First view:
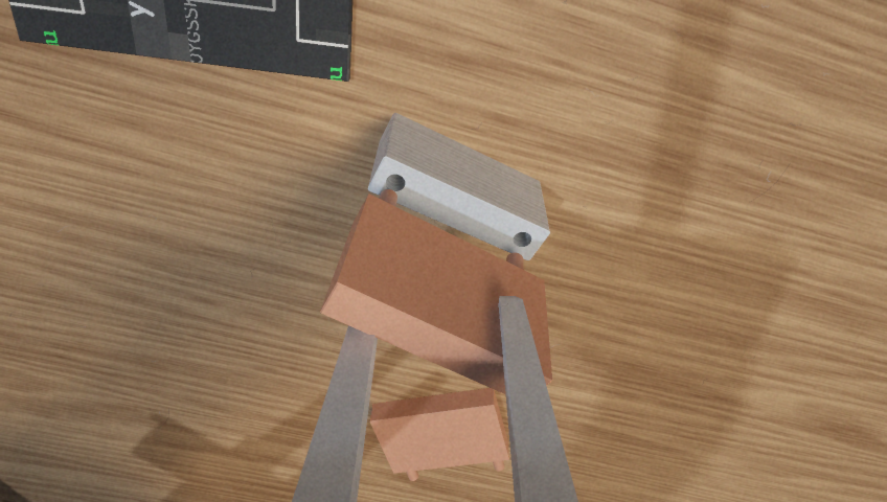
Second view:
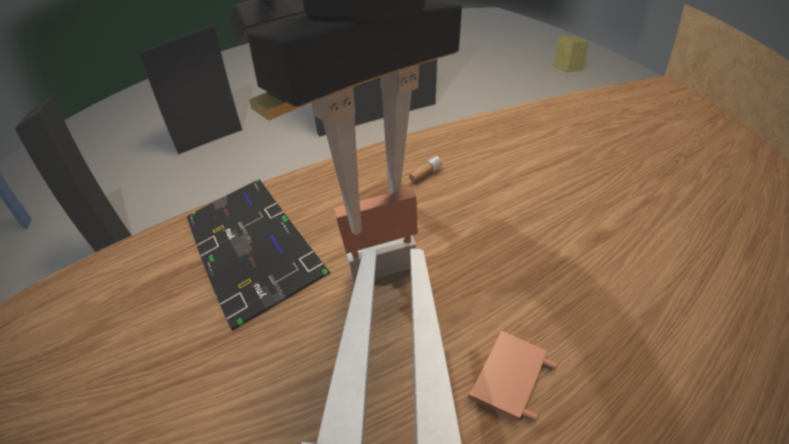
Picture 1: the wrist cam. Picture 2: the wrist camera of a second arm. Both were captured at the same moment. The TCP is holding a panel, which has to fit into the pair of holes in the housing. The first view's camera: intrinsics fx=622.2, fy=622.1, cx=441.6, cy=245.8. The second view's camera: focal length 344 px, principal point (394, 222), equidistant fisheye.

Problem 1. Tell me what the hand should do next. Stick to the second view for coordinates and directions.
Swing the panel's back end 3 deg right, pivoting on its leading end. Move the panel 0.9 mm left and 4.5 mm away from the camera. Then push it straight in.
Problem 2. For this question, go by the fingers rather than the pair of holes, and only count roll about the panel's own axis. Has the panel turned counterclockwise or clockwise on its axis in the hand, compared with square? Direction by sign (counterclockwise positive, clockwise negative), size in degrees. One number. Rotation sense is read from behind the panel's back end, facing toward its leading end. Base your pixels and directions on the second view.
-27
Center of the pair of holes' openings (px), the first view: (460, 211)
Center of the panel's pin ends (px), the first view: (453, 227)
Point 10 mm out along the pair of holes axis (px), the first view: (460, 229)
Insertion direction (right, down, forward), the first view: [0.03, -0.58, 0.81]
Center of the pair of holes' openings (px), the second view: (381, 247)
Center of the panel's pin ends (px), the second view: (382, 248)
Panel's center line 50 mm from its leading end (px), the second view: (375, 206)
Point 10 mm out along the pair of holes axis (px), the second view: (380, 239)
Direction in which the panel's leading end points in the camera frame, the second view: [0.07, 0.68, 0.73]
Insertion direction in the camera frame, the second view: [0.02, 0.70, 0.72]
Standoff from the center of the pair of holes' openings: 3.2 mm
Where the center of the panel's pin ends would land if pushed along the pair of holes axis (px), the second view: (382, 251)
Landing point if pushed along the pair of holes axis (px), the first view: (453, 222)
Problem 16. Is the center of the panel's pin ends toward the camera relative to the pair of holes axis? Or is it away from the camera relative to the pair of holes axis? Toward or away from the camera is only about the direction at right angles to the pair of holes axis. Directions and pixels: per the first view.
Away
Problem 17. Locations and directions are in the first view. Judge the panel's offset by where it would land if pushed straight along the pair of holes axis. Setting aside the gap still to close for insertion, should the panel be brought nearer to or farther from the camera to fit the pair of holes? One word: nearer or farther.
nearer
